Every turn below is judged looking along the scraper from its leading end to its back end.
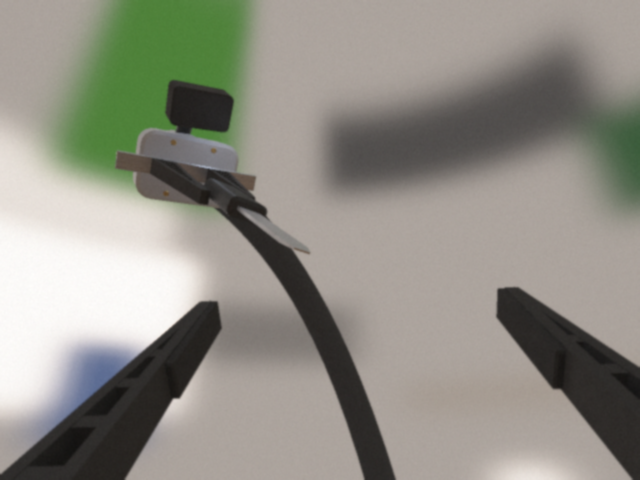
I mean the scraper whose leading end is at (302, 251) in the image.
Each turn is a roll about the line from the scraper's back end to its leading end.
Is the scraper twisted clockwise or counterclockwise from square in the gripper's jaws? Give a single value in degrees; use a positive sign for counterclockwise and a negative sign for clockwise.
-11.5

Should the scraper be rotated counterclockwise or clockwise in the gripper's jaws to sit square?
counterclockwise
